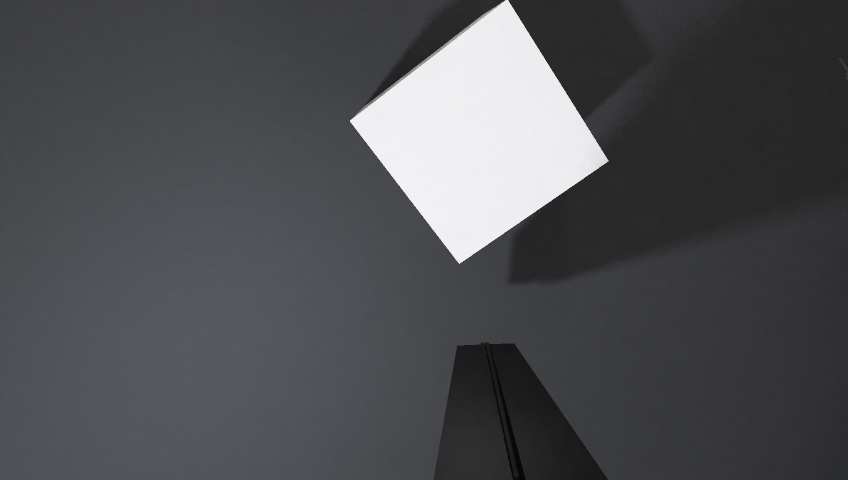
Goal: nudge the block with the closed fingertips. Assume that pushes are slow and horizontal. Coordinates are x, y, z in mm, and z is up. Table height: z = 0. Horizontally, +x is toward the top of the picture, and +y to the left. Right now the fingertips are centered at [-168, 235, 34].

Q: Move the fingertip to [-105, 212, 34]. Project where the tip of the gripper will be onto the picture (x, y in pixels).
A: [585, 135]

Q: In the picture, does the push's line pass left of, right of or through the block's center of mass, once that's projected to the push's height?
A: Right of it

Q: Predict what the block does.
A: It slides, and turns counterclockwise by about 25° (seen from above).
